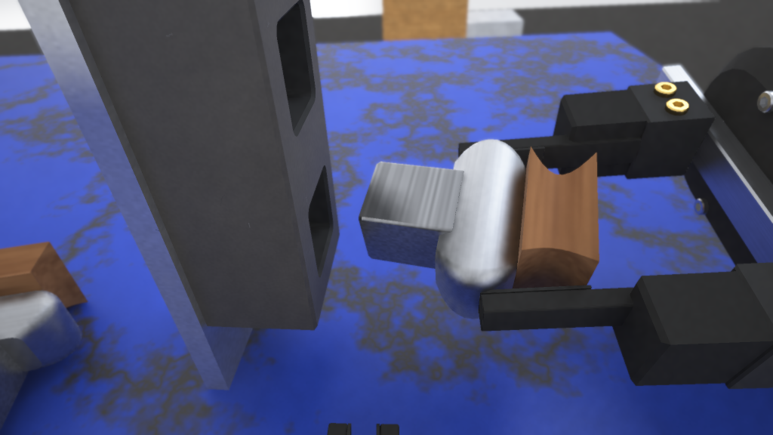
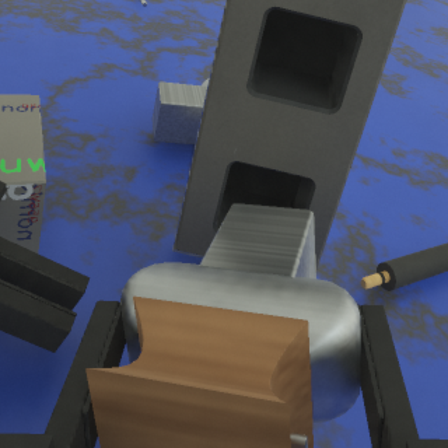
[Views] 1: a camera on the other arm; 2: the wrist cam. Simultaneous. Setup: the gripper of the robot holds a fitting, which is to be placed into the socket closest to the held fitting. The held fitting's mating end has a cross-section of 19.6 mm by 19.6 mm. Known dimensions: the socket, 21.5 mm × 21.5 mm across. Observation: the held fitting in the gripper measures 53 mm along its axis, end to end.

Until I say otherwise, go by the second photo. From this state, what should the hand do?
Swing the fitting's rear end 10.9 deg right, pivoting on its leading end. Twist it 16.9 deg clockwise, as seen from its rear end. Shift the fitting 3.6 mm left. Then slide it straight in.
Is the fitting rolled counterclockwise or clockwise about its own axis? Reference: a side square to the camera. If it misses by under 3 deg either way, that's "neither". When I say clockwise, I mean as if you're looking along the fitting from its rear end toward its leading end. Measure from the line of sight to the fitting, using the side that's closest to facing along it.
counterclockwise
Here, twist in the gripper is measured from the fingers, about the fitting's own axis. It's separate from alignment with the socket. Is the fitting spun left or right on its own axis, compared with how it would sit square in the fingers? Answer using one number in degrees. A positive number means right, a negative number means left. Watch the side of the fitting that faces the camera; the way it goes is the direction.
-4.6
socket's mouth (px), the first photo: (322, 220)
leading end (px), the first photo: (372, 210)
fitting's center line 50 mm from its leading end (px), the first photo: (566, 236)
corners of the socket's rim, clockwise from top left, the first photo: (324, 165), (333, 226), (319, 277), (308, 212)
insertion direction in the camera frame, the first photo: [-1.00, -0.02, 0.08]
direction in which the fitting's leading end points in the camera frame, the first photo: [-0.96, -0.13, 0.23]
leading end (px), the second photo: (274, 240)
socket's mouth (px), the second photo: (263, 206)
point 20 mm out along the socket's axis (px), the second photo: (257, 260)
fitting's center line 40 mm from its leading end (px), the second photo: (221, 384)
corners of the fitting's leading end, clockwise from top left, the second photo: (234, 203), (312, 210), (315, 278), (239, 269)
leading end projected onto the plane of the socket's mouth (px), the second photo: (277, 206)
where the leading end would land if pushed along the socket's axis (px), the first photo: (324, 209)
